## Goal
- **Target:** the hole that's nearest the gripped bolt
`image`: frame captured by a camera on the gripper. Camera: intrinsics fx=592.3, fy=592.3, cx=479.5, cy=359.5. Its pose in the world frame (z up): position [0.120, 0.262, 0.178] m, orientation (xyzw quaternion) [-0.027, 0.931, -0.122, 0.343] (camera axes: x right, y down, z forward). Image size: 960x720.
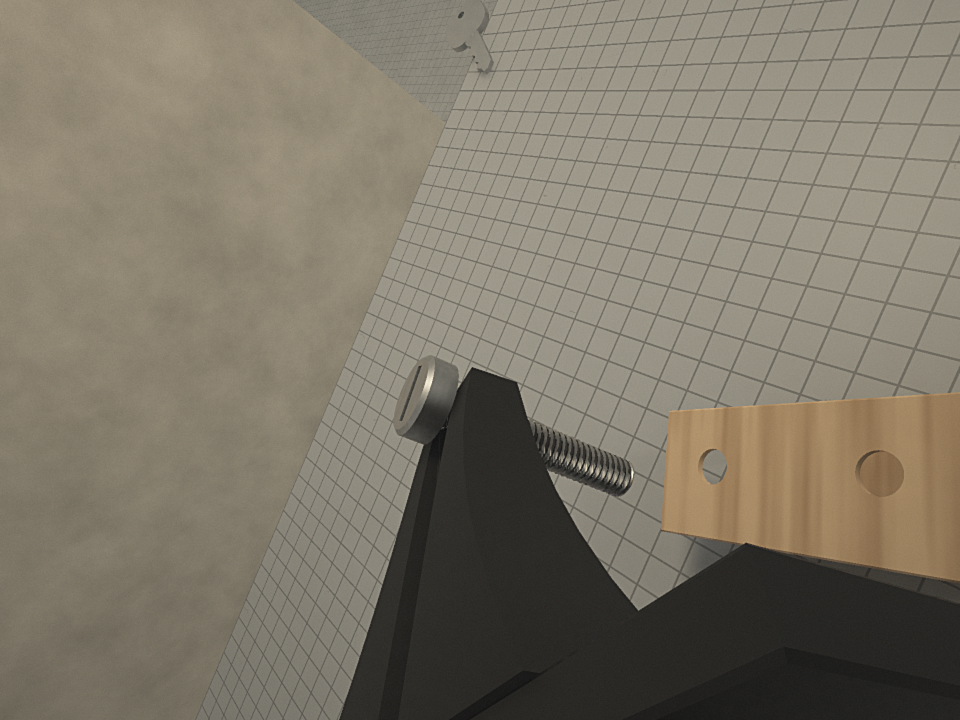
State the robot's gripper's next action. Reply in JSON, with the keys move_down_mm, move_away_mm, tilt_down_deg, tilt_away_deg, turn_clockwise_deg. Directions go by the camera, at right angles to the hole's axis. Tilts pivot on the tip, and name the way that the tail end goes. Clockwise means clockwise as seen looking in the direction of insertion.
{"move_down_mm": -6.1, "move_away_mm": 5.5, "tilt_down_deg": 10, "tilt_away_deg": -4, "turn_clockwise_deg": 0}
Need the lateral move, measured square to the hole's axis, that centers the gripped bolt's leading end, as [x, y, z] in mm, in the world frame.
[4.5, -6.6, -1.8]
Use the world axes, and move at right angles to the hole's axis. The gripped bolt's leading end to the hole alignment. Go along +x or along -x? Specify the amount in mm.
4.5 mm +x
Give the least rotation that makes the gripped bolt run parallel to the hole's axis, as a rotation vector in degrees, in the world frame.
[-10, -3, 4]
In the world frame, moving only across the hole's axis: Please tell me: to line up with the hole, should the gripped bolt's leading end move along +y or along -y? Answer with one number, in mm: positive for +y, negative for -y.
-6.6
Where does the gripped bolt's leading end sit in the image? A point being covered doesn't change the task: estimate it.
x=622, y=478
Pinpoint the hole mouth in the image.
x=712, y=466
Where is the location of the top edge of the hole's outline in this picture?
x=714, y=448
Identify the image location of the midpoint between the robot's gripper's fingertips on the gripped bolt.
x=469, y=407
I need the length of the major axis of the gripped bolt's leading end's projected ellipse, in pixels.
38
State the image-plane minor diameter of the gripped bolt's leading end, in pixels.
23
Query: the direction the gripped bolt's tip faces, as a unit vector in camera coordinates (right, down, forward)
[0.86, 0.38, 0.34]
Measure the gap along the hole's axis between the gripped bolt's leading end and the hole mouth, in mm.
31.2
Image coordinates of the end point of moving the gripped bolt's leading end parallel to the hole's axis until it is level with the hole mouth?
x=728, y=496
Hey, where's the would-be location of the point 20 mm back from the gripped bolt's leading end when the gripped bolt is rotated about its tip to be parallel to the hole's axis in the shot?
x=540, y=465
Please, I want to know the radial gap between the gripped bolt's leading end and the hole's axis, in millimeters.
8.2
